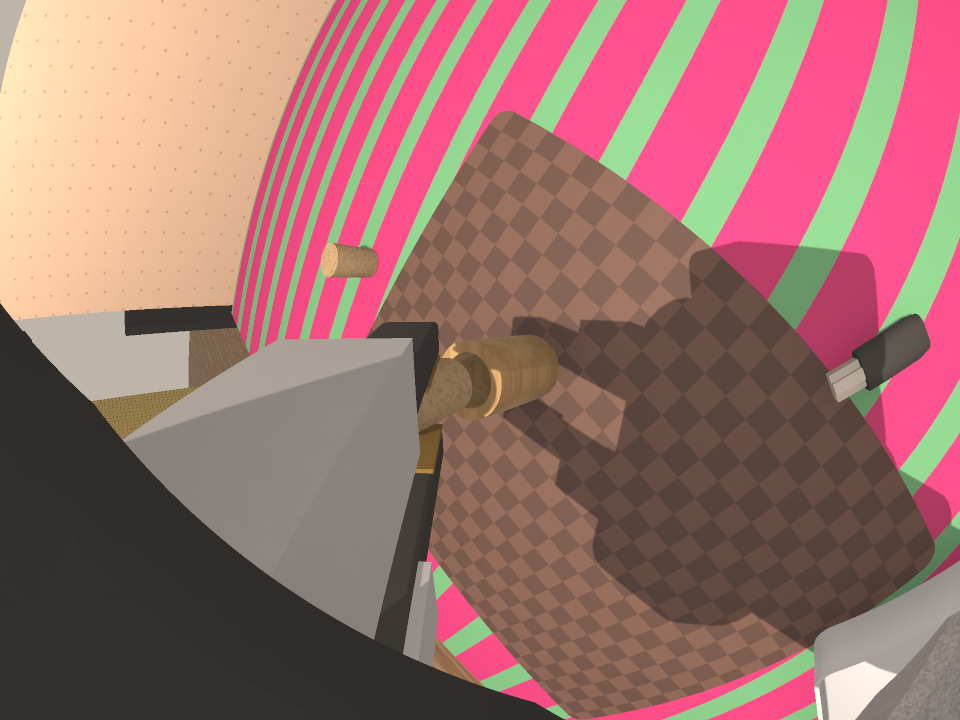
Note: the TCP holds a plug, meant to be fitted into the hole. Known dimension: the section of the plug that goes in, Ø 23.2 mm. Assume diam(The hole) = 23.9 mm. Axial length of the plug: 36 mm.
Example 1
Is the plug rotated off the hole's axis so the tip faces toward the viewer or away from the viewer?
away
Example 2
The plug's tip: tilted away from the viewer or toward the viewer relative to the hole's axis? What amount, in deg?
7.7° away
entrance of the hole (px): (468, 380)
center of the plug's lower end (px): (448, 384)
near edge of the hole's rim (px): (490, 375)
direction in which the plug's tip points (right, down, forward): [0.48, -0.13, 0.86]
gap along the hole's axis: 12 mm
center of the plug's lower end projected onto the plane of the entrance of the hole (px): (468, 380)
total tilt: 8.6°
